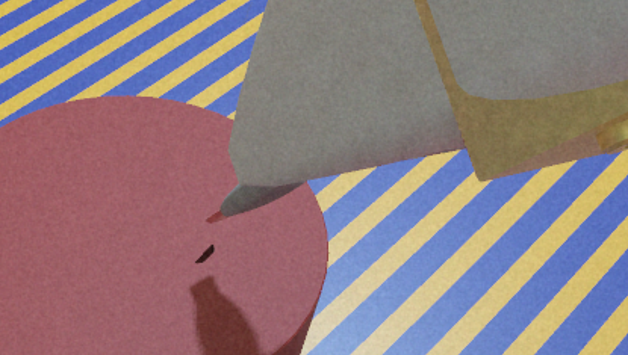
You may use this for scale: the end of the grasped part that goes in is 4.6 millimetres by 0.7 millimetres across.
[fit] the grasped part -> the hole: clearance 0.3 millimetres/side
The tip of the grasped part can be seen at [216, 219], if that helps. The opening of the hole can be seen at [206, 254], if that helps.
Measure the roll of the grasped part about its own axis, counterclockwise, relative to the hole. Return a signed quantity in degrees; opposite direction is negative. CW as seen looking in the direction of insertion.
-24
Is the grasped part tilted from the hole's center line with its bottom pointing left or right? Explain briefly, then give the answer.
Bottom at [216, 219]
10 mm back along its center line: [250, 196]
If it were straight, that would be at [223, 173]
The difference has a component of 30.1 px right
At about 6.81 px/mm, that's 30.1 / 6.81 = 4.4 mm
Its rear end leans asin(4.4 / 10) = 26° that way, so its bottom points left
Final answer: left
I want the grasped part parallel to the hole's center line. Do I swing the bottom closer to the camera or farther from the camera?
closer
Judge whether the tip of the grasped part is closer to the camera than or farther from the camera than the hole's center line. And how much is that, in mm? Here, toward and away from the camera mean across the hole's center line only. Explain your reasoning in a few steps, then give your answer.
Bottom at [216, 219], hole at [206, 254]
Gap along the axis ≈ 9.8 mm
Pushed straight in, it lands at [210, 259]
Its miss has a component of 3.8 px closer to the camera
Scale that way ≈ 4.55 px/mm
Offset = 3.8 / 4.55 = 0.8 mm
Final answer: 0.8 mm closer
